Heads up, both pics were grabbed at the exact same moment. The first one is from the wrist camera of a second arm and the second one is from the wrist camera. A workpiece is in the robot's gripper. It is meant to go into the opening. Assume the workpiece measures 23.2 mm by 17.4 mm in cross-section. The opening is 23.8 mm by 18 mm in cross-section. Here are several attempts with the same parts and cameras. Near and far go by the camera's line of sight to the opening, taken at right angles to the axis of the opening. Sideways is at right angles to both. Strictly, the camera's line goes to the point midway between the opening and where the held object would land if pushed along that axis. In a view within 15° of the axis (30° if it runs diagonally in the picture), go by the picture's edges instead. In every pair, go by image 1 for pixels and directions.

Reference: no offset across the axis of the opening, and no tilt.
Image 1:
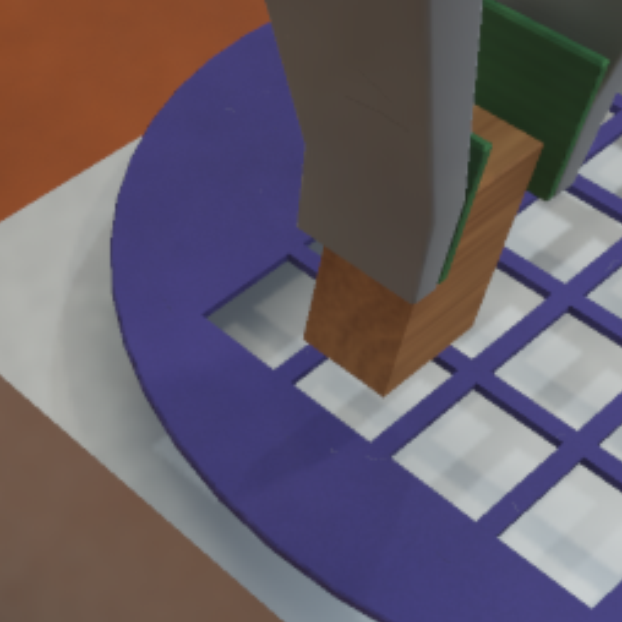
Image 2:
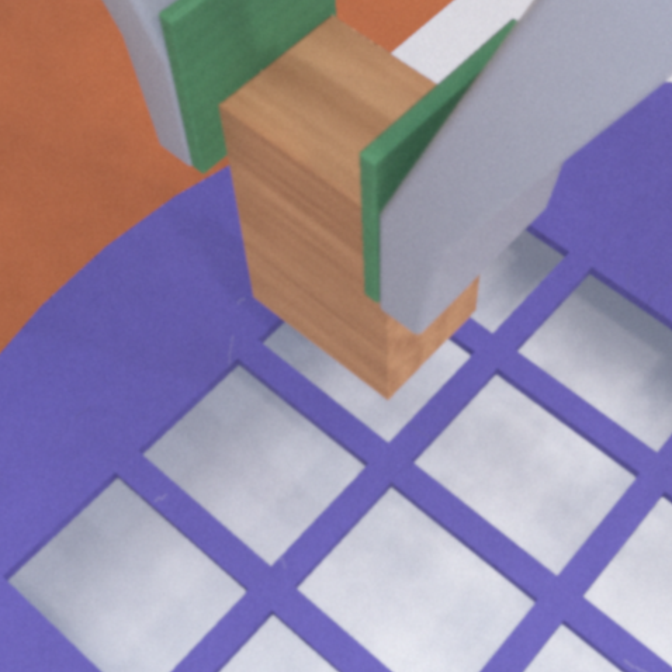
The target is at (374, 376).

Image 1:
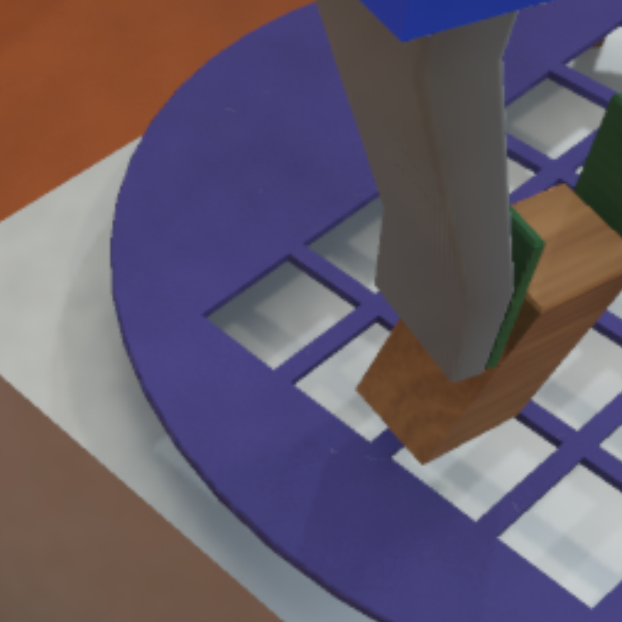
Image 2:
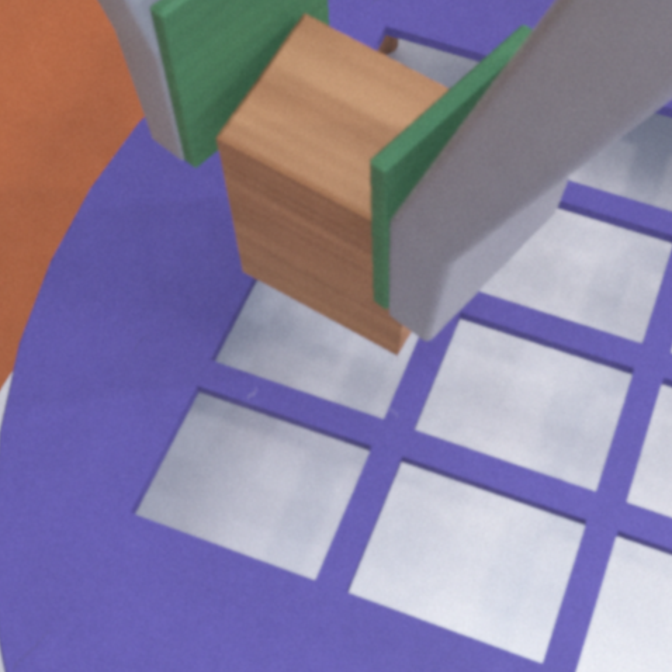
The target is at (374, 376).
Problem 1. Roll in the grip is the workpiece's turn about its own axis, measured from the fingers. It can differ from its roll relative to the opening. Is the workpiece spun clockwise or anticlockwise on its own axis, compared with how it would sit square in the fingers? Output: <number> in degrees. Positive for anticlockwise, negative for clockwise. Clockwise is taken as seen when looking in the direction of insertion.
11.4
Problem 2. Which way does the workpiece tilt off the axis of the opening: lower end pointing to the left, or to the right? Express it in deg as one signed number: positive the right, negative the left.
-11.1
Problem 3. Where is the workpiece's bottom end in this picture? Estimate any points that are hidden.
(435, 404)
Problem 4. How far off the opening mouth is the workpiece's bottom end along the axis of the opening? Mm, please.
2.8 mm

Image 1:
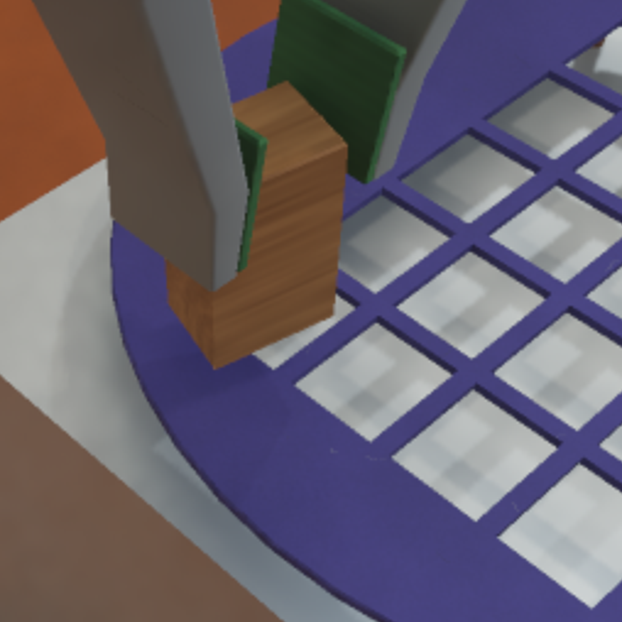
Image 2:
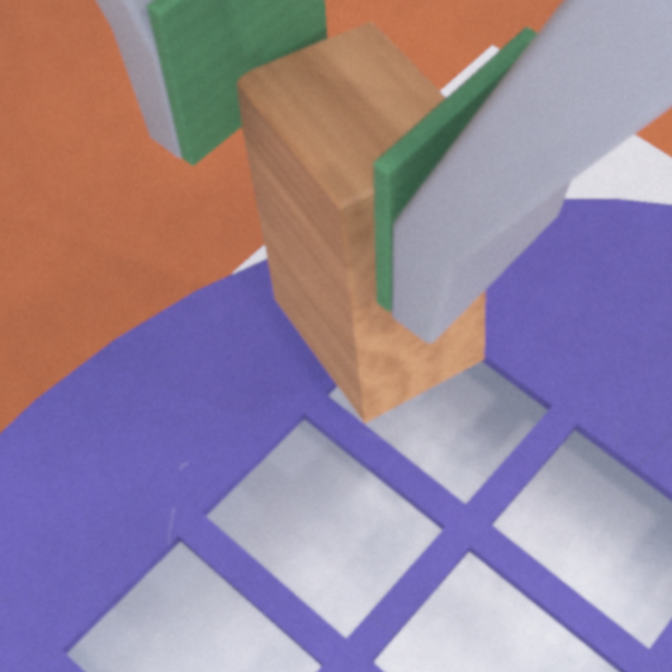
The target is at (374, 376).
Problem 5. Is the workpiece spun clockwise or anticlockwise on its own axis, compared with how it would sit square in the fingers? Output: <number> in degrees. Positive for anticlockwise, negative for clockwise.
-17.6
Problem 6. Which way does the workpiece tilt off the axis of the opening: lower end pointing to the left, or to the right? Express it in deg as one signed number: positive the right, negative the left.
6.2
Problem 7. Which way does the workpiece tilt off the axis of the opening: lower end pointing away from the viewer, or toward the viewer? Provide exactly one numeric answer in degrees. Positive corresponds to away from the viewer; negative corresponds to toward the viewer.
4.1
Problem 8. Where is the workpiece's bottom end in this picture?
(249, 312)
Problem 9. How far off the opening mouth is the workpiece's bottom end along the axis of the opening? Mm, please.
6.7 mm
